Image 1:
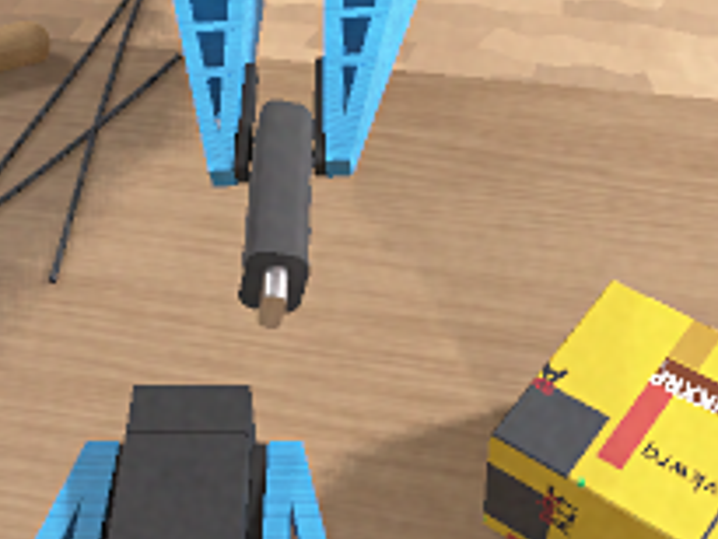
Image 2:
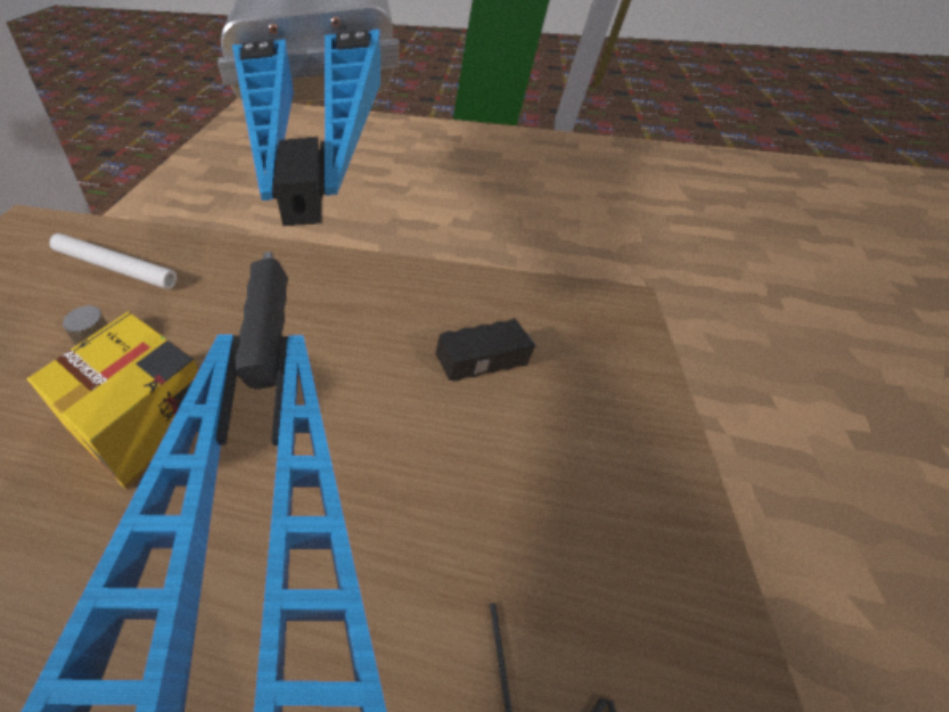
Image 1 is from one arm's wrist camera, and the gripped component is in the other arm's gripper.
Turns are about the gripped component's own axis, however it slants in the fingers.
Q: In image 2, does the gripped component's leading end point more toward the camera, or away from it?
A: Away
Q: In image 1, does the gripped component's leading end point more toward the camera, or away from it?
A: Toward
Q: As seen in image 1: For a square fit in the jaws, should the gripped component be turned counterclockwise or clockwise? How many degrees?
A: Counterclockwise, 19°
